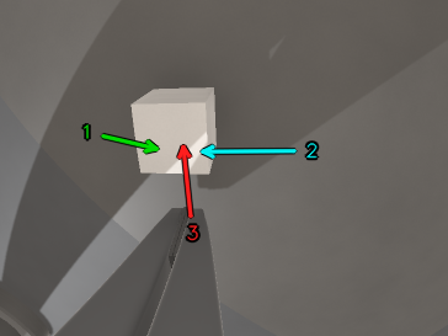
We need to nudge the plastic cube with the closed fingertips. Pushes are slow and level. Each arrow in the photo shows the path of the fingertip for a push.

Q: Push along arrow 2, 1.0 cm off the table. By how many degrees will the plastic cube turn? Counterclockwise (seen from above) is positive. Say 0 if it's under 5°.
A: -33
